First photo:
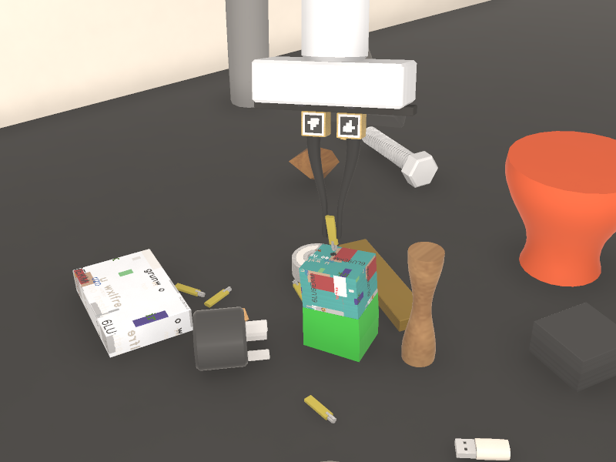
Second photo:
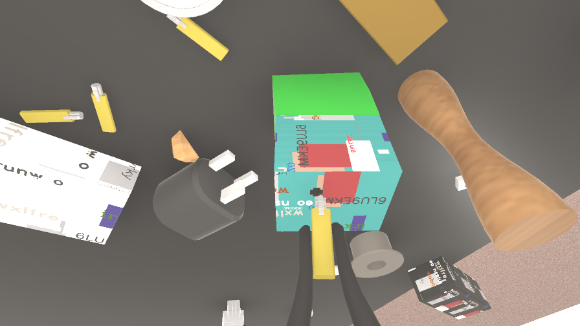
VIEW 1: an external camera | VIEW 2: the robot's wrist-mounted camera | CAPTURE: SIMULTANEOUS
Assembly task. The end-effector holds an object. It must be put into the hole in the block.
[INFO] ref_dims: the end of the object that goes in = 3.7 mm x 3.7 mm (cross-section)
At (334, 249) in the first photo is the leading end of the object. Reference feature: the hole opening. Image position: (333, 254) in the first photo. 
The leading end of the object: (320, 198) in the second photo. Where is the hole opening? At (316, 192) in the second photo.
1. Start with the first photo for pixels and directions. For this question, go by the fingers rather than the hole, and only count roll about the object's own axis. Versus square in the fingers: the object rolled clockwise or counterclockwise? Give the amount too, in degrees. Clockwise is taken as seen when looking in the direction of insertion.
Hard to tell from this view: somewhere between 29° clockwise and 3° counterclockwise. I'd look again from closer, or from another side.
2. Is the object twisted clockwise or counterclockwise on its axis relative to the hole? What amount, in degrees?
Hard to tell from this view: somewhere between 15° clockwise and 18° counterclockwise. I'd look again from closer, or from another side.
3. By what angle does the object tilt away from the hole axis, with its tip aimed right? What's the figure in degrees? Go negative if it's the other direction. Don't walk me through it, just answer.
4
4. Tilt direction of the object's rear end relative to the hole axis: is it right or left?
Left
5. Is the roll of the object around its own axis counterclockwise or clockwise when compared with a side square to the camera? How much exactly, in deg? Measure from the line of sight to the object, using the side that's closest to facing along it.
Hard to tell from this view: probably between 58° clockwise and 26° counterclockwise. I'd look again from closer, or from another side.
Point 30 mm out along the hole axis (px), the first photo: (330, 217)
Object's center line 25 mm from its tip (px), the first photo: (330, 219)
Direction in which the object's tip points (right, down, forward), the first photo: [0.14, 0.84, 0.52]
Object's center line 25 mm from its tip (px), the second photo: (323, 268)
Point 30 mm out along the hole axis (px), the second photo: (324, 272)
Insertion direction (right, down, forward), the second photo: [-0.01, -0.69, 0.72]
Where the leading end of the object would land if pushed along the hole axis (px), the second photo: (319, 190)
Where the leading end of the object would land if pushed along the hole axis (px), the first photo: (335, 253)
